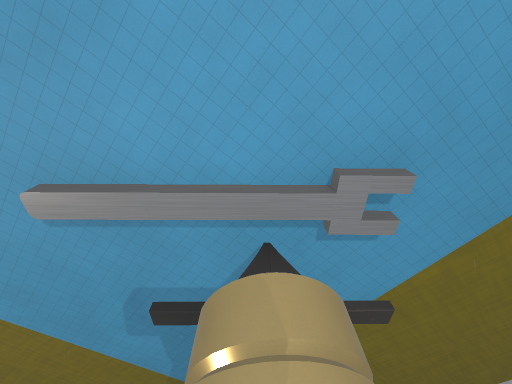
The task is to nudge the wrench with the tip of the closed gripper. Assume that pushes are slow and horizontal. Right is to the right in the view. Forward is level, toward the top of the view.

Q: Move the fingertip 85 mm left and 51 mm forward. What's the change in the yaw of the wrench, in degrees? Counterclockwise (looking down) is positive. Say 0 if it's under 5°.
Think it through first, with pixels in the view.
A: The push goes from [266, 246] to [130, 183].
In the view, it goes mostly left.
The center of mass is at [235, 202].
The push's line passes below the center of mass.
Pushing left, below the center of mass, turns it clockwise.
Answer: -12

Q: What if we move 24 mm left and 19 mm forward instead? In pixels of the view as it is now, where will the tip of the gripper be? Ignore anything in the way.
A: [232, 225]
